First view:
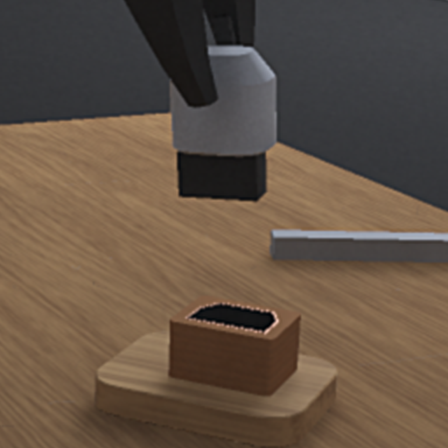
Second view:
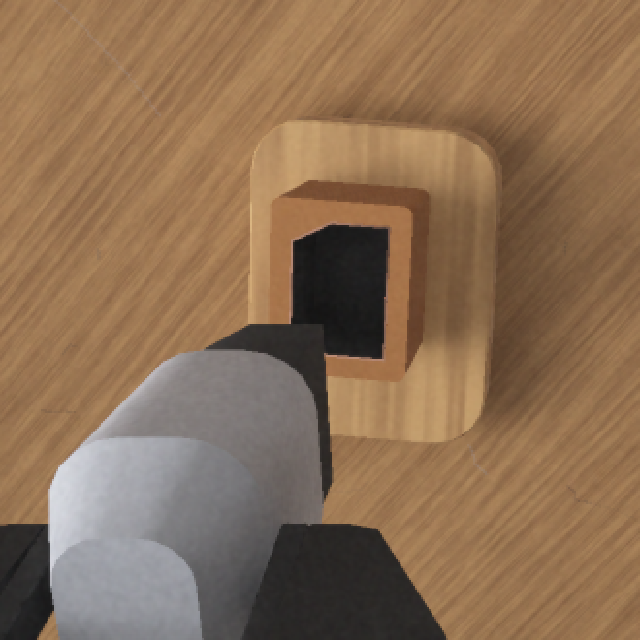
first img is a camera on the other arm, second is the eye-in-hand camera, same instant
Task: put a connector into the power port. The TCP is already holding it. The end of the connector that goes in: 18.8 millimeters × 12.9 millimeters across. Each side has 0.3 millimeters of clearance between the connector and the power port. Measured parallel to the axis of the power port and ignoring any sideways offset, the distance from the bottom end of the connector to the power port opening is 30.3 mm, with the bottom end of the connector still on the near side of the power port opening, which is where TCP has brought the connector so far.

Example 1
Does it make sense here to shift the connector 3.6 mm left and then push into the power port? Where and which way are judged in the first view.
No. That move goes the wrong way. Tilt the connector's rear end 5 degrees right, pivoting on its tip. Turn it 4 degrees clockwise, as seen from its rear end. Move the connector 3.6 mm right. Then slide it straight in.
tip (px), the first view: [226, 191]
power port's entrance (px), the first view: [236, 316]
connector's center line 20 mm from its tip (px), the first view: [223, 106]
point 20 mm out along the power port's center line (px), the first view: [240, 235]
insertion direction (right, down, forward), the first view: [-0.05, 0.95, 0.31]
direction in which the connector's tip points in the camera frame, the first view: [0.03, 0.94, 0.33]
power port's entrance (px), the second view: [338, 290]
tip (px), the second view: [269, 403]
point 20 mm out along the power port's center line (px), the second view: [292, 339]
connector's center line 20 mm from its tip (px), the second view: [198, 515]
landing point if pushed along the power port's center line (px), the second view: [344, 314]
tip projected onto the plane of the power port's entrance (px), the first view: [221, 315]
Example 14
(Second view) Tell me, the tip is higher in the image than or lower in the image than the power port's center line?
lower
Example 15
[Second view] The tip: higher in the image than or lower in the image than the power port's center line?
lower
